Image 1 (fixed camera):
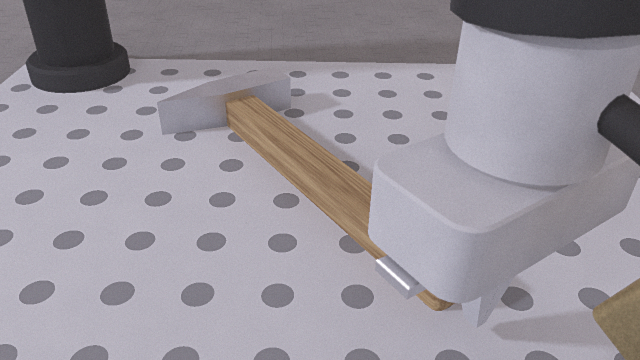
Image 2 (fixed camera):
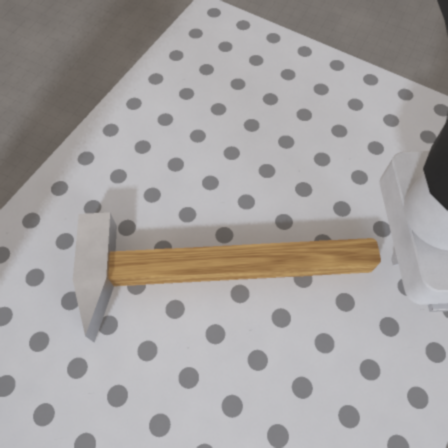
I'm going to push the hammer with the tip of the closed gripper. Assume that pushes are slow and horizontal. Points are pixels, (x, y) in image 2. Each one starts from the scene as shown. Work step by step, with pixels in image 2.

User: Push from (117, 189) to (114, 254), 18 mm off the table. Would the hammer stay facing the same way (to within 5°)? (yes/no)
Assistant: Center of mass: (114, 264)
Looking along the push, its line passes 1 mm left of the center of mass.
That leaves almost no lever to turn it.
Answer: yes

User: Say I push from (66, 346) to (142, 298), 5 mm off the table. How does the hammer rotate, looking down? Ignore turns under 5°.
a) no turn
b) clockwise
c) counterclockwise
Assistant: Center of mass: (114, 264)
Looking along the push, its line passes 39 mm right of the center of mass.
Pushing on the right turns it counterclockwise.
Answer: c

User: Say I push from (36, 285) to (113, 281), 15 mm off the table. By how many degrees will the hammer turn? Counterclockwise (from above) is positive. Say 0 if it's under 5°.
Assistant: Center of mass: (114, 264)
Looking along the push, its line passes 17 mm right of the center of mass.
Pushing on the right turns it counterclockwise.
Answer: 15
